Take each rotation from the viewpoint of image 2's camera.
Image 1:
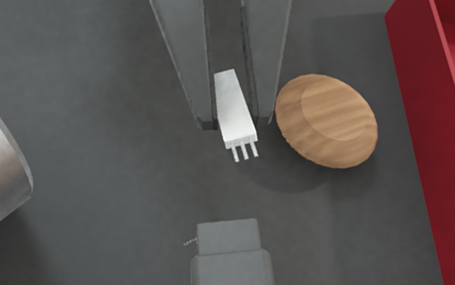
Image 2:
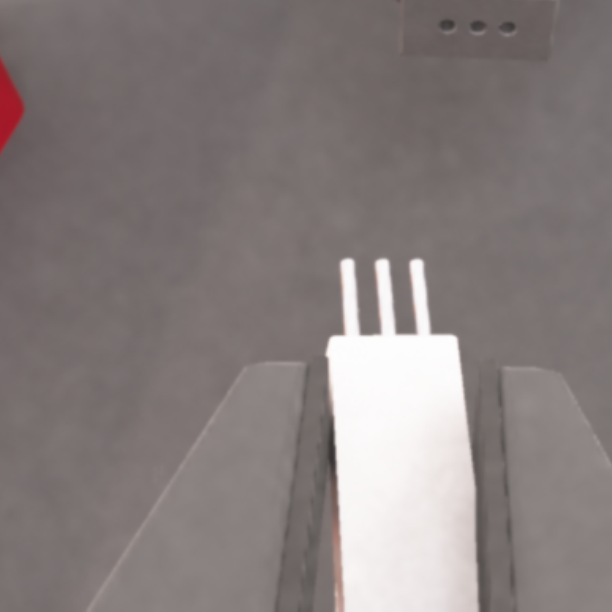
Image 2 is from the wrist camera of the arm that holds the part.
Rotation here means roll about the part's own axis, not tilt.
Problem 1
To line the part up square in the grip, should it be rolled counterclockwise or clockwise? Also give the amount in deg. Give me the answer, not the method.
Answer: 9° counterclockwise
